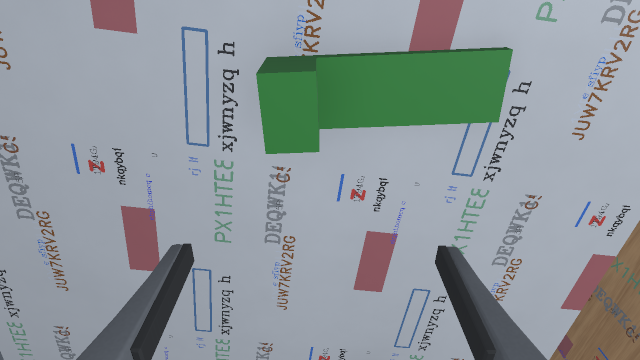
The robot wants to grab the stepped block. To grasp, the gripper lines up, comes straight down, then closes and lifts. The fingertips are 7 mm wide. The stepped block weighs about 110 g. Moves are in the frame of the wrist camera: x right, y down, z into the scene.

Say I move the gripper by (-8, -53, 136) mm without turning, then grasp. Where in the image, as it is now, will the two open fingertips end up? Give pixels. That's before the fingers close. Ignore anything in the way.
(251, 130) and (359, 131)

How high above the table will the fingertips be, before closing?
17 mm

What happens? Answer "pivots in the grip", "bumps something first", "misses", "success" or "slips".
success

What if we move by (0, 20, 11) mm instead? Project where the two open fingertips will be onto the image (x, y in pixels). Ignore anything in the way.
(205, 307) and (425, 308)

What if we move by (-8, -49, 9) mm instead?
(178, 89) and (402, 91)

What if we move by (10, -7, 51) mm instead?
(257, 212) and (421, 214)

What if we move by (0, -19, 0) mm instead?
(193, 185) and (435, 187)

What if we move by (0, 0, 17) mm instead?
(210, 241) and (420, 243)

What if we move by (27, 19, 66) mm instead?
(300, 265) and (449, 266)

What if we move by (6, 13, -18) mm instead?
(194, 321) and (484, 323)
